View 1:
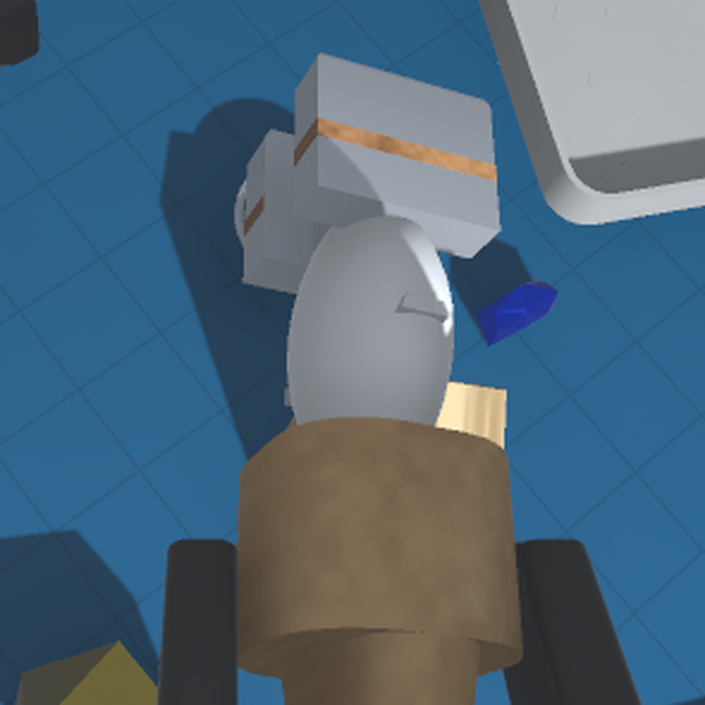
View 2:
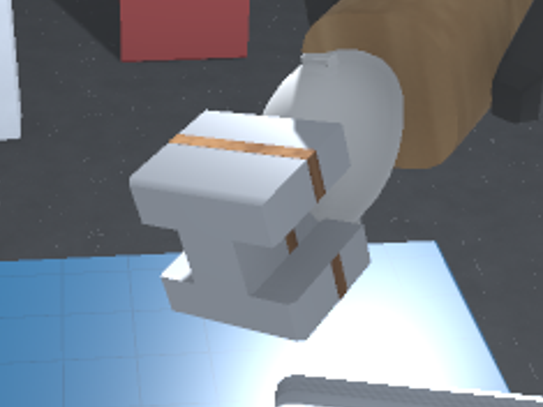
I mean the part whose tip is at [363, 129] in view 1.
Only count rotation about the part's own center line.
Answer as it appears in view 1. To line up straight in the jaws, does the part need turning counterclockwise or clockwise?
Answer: Counterclockwise
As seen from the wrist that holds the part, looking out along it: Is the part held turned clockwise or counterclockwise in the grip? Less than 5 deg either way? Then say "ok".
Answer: Clockwise
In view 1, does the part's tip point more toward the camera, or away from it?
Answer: Away
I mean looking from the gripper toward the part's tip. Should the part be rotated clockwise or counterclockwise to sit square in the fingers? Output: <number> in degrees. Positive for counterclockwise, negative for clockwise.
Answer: 20
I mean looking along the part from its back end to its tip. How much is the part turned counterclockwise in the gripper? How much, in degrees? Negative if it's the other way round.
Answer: -20
